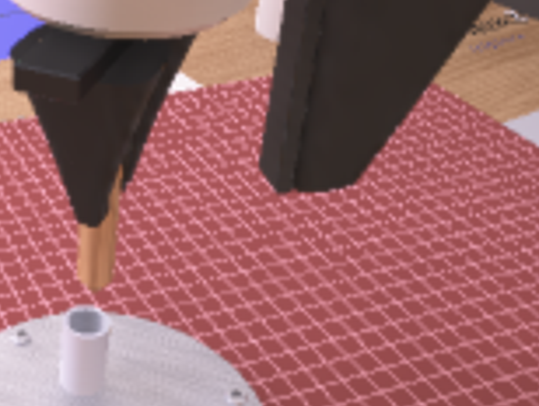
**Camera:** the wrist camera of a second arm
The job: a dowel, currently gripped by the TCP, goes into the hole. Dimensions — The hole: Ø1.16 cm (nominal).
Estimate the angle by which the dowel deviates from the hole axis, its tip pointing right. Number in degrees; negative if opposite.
1

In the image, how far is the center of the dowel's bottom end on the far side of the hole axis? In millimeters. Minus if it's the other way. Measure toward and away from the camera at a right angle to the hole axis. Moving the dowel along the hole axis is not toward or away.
4.3

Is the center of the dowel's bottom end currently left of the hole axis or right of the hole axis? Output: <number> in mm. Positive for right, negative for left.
1.5

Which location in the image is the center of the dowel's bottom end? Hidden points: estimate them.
(94, 290)

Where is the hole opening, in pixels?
(86, 321)

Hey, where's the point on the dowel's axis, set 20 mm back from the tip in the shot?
(97, 239)

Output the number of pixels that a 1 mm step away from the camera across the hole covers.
2.2

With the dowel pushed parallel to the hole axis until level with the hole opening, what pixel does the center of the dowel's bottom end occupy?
(92, 312)
